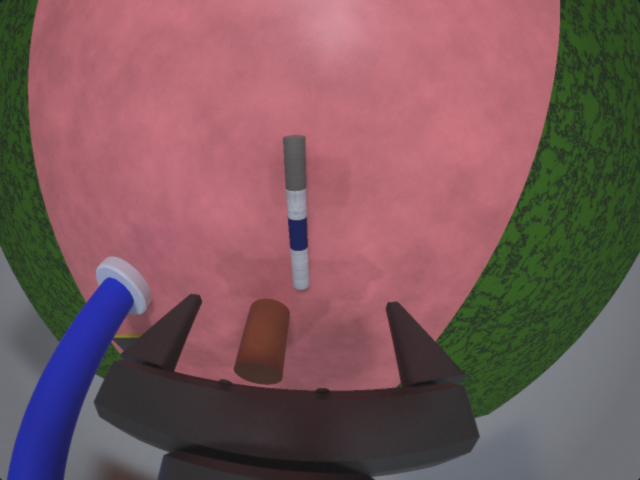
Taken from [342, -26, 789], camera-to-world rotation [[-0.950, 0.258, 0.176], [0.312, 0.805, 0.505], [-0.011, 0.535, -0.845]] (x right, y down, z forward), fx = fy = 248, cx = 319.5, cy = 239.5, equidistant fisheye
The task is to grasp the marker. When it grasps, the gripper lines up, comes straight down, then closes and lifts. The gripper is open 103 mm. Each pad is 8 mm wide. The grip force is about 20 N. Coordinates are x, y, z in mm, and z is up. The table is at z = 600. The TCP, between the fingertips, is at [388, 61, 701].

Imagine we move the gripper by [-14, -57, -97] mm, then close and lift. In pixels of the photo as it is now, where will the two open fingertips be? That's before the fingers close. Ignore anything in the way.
[229, 153] and [362, 153]

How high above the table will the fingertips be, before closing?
4 mm

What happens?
It's held firmly, and lifts cleanly.
